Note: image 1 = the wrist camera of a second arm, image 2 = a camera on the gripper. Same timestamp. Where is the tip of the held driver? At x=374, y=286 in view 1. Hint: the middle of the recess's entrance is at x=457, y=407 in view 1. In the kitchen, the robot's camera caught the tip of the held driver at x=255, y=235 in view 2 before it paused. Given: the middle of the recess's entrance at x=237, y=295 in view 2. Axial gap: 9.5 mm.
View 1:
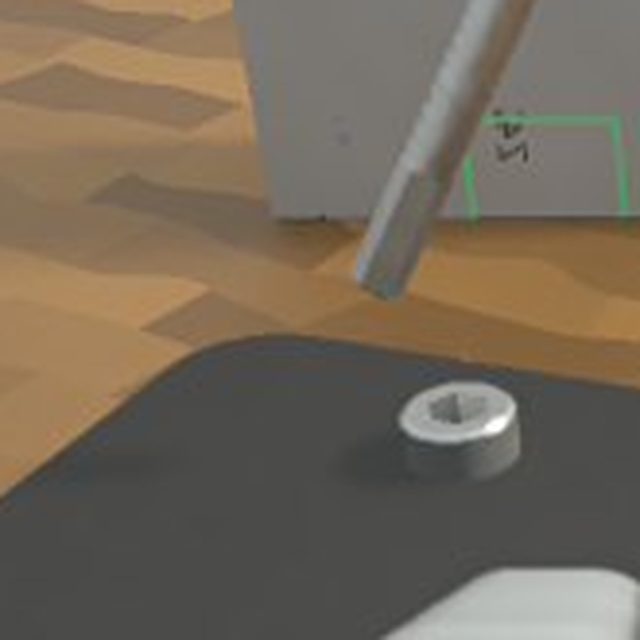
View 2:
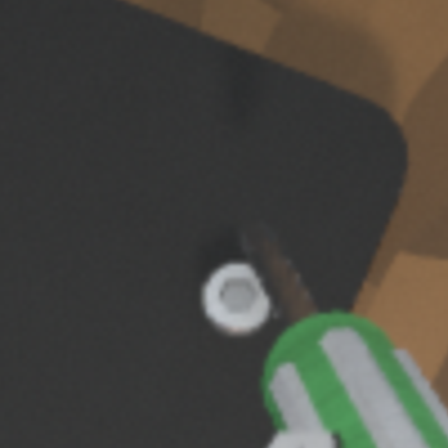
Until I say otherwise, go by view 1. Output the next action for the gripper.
Tilt the held driver's tail end 31° to the left and 2° nearer to the camera, pivoting on its bottom. Twist it 23° clockwise, as seen from its tail end. Shift the held driver 5 mm to the right and 3 mm nearer to the camera. Then push it straight in.
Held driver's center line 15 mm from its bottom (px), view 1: x=455, y=108
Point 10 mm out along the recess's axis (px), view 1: x=439, y=289
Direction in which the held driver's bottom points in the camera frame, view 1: [-0.45, 0.82, 0.35]
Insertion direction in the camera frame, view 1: [0.04, 0.84, 0.54]
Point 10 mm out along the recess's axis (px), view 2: x=238, y=276
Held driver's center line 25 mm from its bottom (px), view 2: x=288, y=297
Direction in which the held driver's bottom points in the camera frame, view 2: [-0.13, -0.39, 0.91]
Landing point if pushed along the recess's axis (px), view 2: x=254, y=254
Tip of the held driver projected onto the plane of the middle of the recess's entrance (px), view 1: x=392, y=398
